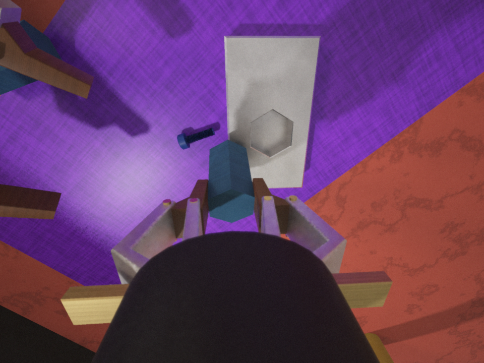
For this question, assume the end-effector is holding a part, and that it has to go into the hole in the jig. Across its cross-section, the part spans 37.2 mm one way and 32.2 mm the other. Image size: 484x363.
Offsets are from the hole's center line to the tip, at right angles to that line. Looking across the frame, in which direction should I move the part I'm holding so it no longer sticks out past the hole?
To the right.

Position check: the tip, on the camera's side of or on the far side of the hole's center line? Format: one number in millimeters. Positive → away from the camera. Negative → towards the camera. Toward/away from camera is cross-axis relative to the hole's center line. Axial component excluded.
+4

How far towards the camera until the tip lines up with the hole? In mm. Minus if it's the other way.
+4

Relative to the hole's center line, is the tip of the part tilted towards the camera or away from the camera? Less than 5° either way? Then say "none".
Towards

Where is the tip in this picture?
(228,157)

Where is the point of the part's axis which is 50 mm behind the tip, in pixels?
(230,197)

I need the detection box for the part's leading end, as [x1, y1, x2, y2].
[209, 140, 246, 171]

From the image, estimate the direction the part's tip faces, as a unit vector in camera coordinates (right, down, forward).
[-0.09, -0.68, 0.73]

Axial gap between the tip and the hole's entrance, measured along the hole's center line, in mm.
Unclear from this far: probably 0 to 19 mm. A closer look would help.

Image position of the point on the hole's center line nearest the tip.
(272,136)

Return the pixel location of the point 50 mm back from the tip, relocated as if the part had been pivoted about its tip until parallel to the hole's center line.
(228,179)

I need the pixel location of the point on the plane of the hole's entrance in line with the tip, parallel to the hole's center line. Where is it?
(228,155)
